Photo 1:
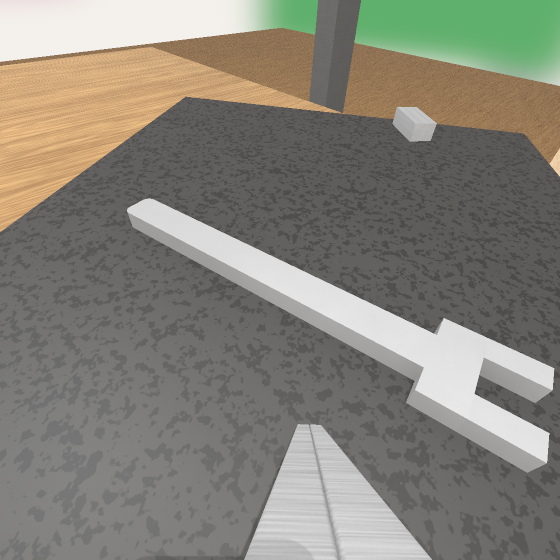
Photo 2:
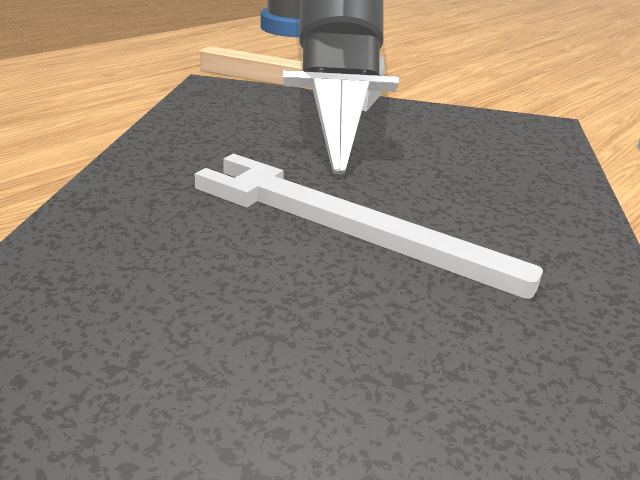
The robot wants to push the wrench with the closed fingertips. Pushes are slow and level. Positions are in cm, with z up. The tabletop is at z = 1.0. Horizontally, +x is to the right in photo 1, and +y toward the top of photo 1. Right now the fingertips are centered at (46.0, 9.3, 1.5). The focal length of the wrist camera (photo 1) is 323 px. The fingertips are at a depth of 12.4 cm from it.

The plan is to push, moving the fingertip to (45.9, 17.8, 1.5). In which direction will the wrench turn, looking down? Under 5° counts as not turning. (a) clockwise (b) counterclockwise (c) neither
c
